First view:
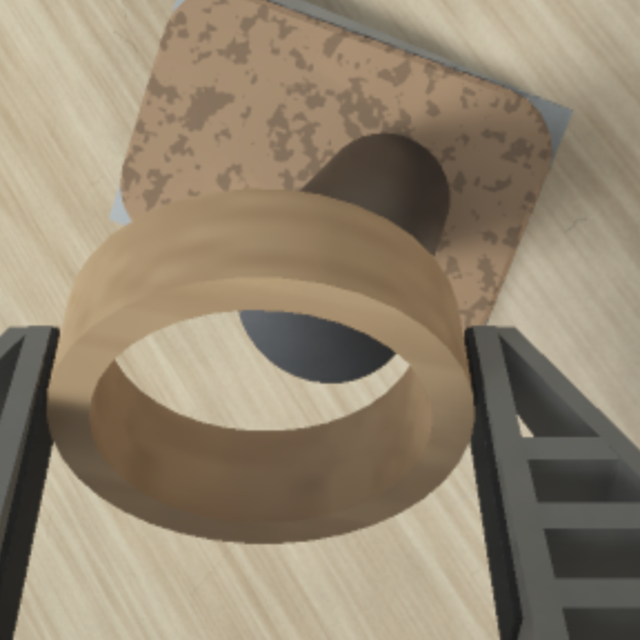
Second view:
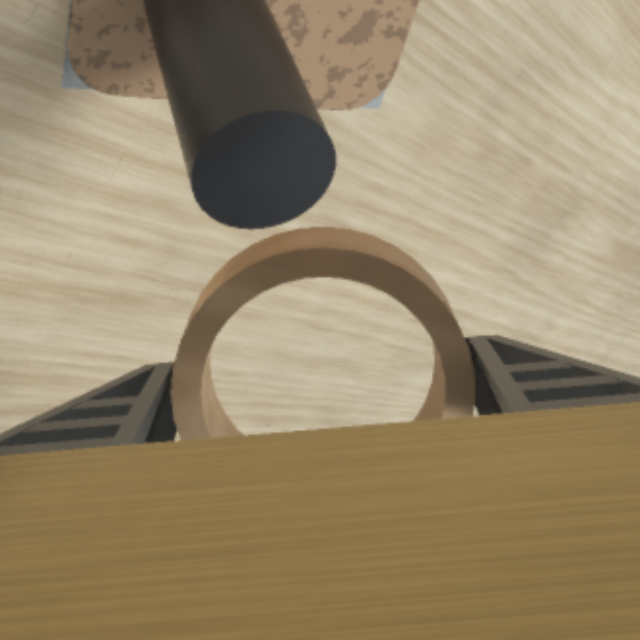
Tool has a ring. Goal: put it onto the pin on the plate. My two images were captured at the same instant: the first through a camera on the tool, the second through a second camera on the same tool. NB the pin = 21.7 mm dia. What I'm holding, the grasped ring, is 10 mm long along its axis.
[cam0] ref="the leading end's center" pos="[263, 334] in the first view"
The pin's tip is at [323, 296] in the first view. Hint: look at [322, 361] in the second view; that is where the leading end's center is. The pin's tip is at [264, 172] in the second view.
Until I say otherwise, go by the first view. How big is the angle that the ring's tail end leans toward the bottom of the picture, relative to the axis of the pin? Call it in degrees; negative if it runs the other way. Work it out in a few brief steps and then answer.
Leading end at [263, 334]
10 mm back along its center line: [261, 427]
If it were straight, that would be at [233, 376]
The difference has a component of 56.9 px toward the bottom of the picture
At about 11.72 px/mm, that's 56.9 / 11.72 = 4.9 mm
Its tail end leans asin(4.9 / 10) = 29° that way, so its leading end points toward the top of the picture
Answer: +29

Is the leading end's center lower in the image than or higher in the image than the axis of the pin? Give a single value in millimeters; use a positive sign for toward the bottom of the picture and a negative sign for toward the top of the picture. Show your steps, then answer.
Leading end at [263, 334], pin at [323, 296]
Gap along the axis ≈ 31.0 mm
Pushed straight on, it lands at [327, 245]
Its miss has a component of 50.8 px toward the top of the picture
Scale that way ≈ 8.27 px/mm
Offset = 50.8 / 8.27 = 6.1 mm
Answer: -6.1

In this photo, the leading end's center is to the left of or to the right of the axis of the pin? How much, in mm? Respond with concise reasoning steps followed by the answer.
Leading end at [263, 334], pin at [323, 296]
Gap along the axis ≈ 31.0 mm
Pushed straight on, it lands at [327, 245]
Its miss has a component of 3.0 px to the right
Scale that way ≈ 8.4 px/mm
Offset = 3.0 / 8.4 = 0.4 mm
Answer: right, 0.4 mm

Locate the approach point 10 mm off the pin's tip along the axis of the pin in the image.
[306, 323]

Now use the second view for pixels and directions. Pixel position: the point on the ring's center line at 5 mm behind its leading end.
[322, 377]

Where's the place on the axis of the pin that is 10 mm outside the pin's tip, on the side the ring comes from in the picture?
[280, 216]

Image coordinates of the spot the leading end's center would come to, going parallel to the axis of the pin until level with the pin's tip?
[267, 204]
